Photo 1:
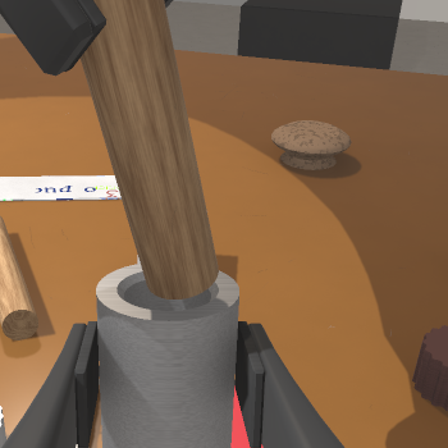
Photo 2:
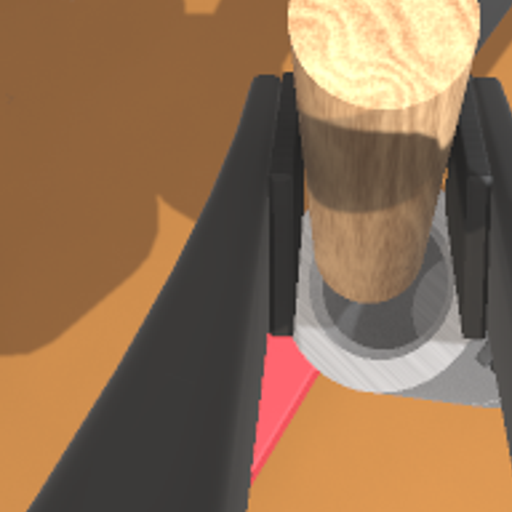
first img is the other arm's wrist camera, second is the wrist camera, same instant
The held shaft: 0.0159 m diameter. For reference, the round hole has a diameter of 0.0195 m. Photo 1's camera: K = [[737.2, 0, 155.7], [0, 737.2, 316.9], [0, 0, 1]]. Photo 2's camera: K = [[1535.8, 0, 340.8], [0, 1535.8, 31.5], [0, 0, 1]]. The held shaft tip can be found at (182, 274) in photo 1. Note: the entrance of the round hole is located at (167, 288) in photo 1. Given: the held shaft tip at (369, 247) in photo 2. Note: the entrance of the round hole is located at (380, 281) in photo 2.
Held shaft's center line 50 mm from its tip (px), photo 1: (127, 52)
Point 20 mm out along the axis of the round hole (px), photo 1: (168, 201)
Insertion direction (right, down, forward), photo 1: [0.00, 0.89, 0.45]
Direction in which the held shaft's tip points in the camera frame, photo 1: [0.21, 0.72, 0.66]
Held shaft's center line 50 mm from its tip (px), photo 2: (374, 163)
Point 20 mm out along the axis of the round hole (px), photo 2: (333, 264)
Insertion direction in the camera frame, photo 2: [0.34, 0.26, 0.90]
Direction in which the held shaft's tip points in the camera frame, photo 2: [0.00, 0.32, 0.95]
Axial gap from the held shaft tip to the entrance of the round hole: 4.6 mm
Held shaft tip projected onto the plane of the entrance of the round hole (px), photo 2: (379, 251)
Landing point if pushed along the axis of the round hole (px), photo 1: (181, 294)
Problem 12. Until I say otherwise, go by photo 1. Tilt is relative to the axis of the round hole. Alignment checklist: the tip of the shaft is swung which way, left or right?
right
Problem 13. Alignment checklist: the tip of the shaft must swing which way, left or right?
left
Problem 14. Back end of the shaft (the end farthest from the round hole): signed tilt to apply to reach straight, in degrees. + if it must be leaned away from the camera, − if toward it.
16°
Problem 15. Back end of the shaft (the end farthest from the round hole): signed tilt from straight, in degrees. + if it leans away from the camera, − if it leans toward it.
-16°
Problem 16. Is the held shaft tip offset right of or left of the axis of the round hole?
Right
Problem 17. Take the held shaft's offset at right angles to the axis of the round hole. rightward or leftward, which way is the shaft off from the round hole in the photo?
rightward
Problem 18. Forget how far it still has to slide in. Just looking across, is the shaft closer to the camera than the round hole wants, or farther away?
closer
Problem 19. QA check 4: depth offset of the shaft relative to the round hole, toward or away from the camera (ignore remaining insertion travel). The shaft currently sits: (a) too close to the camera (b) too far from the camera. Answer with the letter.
a
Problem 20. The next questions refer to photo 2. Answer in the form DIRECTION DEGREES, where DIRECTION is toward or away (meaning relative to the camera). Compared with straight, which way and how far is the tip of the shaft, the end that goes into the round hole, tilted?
away 17
